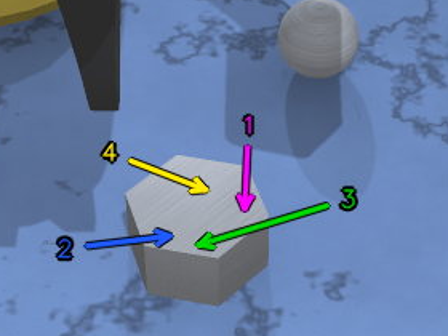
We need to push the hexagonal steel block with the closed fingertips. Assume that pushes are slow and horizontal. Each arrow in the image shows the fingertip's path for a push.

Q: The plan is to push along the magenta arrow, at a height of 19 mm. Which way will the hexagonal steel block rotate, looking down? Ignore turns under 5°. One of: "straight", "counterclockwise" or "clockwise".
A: clockwise
